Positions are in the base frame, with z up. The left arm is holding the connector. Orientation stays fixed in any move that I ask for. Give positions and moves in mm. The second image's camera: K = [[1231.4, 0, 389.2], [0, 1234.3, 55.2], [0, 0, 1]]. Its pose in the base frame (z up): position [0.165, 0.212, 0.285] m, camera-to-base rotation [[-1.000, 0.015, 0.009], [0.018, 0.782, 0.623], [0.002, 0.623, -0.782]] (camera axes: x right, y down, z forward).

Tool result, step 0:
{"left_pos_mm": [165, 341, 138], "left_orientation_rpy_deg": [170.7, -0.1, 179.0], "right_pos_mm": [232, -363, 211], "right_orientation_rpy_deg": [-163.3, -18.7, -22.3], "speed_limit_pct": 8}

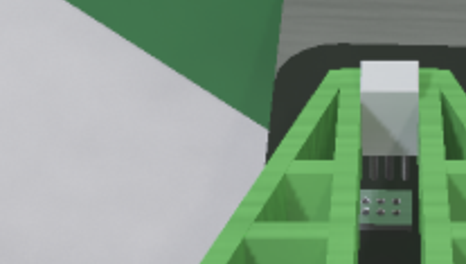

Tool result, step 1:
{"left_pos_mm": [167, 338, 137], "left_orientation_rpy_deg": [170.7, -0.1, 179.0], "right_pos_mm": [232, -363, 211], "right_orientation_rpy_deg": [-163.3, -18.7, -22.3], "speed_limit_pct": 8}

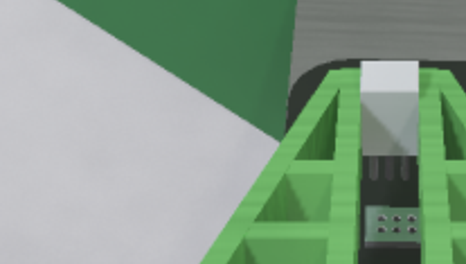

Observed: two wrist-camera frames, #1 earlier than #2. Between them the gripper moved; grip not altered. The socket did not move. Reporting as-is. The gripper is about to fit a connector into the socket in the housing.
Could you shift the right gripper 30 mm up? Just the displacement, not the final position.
[0, 0, 30]

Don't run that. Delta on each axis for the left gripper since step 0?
[2, -3, -1]
